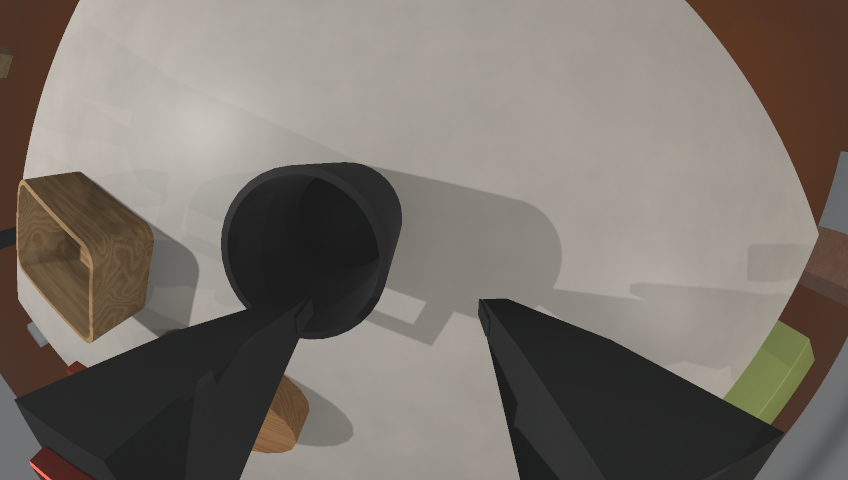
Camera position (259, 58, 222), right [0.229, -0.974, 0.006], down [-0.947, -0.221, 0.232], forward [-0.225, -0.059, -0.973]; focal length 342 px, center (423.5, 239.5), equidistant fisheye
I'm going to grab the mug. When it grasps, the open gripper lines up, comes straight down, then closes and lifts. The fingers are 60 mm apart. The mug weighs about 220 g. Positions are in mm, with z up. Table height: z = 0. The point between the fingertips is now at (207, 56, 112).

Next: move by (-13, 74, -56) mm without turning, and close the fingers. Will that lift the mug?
Yes

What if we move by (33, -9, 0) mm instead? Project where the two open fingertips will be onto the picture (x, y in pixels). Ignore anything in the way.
(350, 223) and (528, 223)

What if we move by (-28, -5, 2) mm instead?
(317, 371) and (471, 374)
